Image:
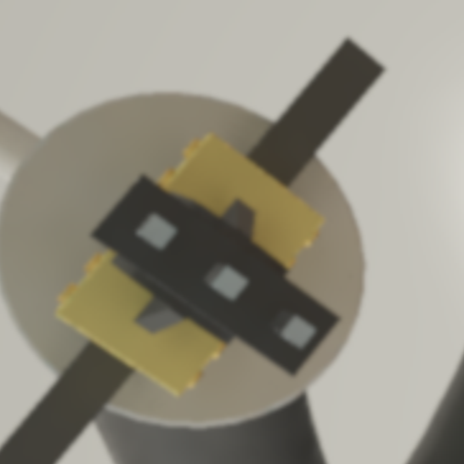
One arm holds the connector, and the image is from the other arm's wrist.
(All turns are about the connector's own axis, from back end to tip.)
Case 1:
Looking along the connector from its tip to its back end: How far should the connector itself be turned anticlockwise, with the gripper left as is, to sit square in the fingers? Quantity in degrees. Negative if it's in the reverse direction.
0
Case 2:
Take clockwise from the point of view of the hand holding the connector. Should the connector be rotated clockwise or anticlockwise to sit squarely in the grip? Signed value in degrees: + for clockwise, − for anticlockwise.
0
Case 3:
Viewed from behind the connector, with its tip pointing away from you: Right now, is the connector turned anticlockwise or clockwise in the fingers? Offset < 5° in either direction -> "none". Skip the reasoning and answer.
none
